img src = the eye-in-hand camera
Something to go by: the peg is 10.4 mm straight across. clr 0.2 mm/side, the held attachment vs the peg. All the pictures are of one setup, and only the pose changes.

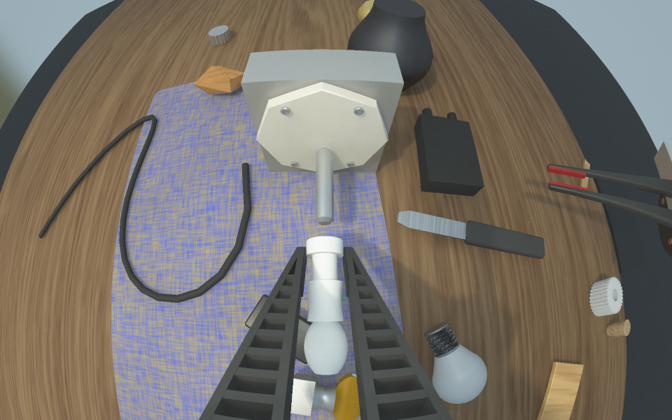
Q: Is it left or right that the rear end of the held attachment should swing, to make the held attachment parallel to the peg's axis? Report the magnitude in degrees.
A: 0°
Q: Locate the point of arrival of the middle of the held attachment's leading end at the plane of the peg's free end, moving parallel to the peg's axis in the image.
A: (324, 223)

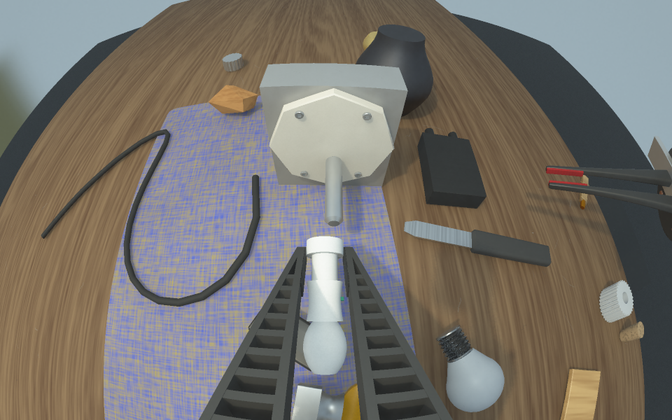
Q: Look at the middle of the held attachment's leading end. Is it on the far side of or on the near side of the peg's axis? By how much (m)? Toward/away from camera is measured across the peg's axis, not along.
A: 0.0004 m to the near side
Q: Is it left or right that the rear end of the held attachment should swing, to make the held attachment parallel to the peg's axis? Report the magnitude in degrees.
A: 1° left
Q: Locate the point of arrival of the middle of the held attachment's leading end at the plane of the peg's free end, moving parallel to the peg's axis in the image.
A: (325, 223)

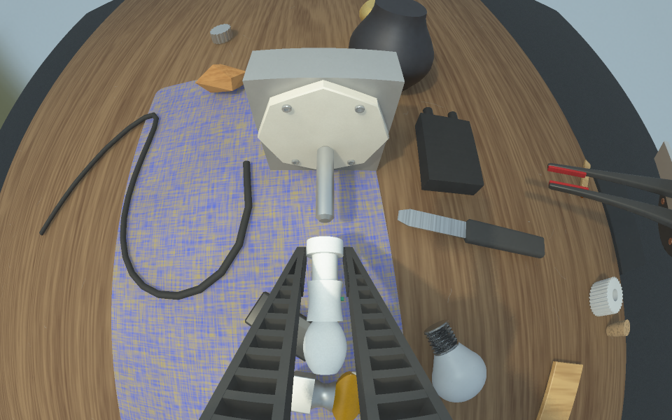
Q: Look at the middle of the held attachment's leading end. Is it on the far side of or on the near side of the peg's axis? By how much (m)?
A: 0.0000 m
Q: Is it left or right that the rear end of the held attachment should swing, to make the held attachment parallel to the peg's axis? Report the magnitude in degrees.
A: 0°
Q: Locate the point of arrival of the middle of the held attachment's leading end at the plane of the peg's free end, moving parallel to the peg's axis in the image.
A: (324, 220)
